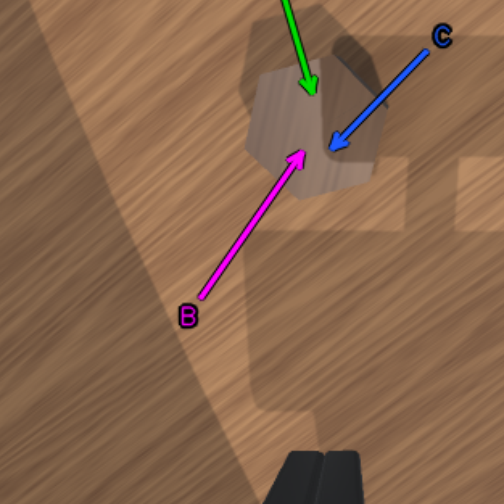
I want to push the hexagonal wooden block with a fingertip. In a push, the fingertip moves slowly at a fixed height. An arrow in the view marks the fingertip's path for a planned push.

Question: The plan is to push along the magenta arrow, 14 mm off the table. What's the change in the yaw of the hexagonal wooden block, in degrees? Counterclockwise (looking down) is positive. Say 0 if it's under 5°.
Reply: 0
